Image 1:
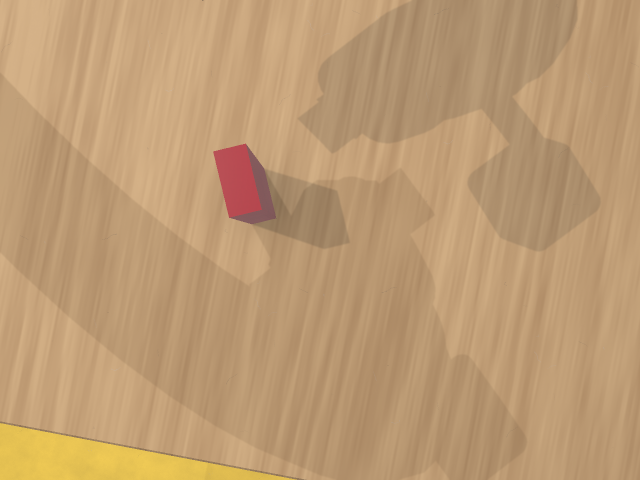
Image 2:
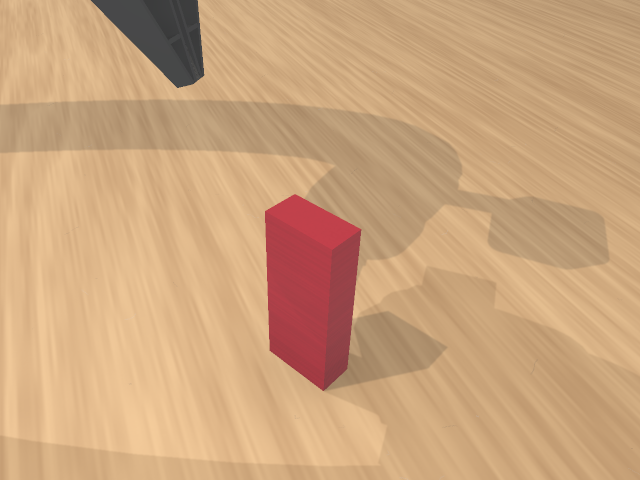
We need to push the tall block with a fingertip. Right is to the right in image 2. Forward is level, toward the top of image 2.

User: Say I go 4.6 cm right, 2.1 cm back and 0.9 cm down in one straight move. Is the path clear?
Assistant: Yes.
